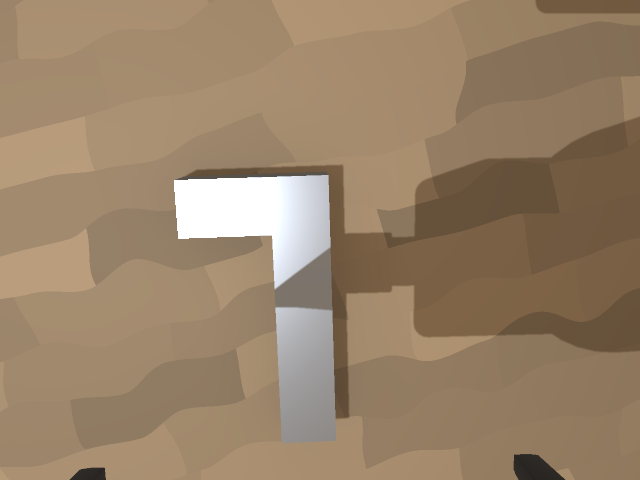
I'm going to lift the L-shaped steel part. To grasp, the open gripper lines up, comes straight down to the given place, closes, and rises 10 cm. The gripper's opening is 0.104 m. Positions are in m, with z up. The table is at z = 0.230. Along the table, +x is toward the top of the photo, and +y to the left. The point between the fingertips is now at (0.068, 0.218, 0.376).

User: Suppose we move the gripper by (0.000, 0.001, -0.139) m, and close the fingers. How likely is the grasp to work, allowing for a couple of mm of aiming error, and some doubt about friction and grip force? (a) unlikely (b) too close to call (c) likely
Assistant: c

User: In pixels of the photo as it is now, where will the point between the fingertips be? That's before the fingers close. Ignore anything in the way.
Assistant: (306, 308)
